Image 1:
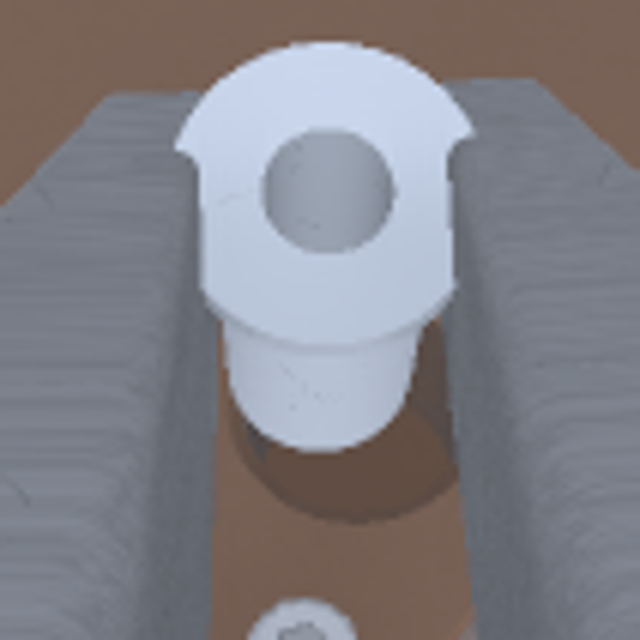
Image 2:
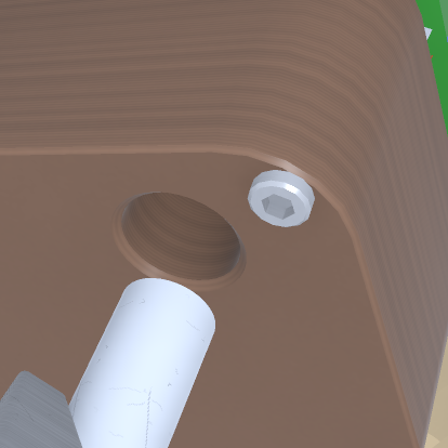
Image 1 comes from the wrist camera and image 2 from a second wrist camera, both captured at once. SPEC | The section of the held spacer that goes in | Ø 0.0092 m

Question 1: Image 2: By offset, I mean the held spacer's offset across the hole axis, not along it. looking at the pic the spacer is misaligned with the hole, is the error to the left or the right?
to the right
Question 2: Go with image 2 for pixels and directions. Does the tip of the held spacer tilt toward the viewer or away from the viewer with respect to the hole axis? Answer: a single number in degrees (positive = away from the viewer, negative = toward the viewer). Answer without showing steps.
1
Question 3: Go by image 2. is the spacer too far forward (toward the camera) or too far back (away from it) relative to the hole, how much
too far back, 0.7 mm
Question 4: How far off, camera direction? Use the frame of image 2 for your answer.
0.7 mm too far from the camera.
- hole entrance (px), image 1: [357, 397]
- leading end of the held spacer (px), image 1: [319, 362]
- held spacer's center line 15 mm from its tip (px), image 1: [323, 284]
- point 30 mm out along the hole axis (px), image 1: [357, 232]
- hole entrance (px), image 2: [177, 243]
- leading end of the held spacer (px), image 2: [168, 312]
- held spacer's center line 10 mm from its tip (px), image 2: [131, 396]
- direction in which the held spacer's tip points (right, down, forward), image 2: [0.39, -0.65, 0.66]
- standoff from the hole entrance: 7.6 mm
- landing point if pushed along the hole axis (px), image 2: [192, 254]
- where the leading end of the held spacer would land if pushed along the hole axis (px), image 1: [321, 396]
